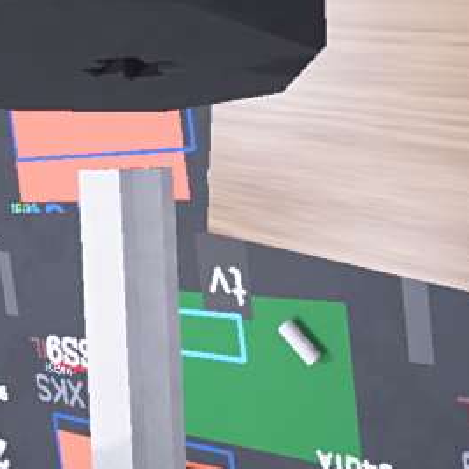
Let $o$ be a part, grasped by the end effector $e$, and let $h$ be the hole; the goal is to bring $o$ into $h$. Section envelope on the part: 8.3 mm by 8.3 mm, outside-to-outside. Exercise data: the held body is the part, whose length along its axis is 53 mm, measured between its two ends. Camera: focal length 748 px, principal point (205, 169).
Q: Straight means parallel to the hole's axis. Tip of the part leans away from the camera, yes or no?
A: No

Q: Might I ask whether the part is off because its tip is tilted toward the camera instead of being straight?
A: Yes

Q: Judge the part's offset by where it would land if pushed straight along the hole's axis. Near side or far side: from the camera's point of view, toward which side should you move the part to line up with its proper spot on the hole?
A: Far side

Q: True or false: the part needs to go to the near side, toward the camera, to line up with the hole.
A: False

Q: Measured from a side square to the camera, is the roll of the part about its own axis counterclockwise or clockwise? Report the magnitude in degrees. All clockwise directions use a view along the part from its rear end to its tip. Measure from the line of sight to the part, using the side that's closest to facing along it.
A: 27° counterclockwise

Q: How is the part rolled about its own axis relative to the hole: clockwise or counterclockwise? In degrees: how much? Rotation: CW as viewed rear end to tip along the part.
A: 4° counterclockwise

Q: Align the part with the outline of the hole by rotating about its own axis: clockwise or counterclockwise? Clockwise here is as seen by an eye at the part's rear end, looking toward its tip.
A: Clockwise

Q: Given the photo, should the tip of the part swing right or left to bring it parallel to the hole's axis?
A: Right

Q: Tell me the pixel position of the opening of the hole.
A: (133, 69)

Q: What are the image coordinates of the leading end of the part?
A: (125, 168)

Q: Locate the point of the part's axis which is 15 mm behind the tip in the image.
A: (133, 330)

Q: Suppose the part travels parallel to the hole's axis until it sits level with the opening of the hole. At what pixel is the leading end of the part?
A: (125, 57)

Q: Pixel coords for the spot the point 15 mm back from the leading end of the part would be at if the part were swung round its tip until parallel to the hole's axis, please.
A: (125, 333)
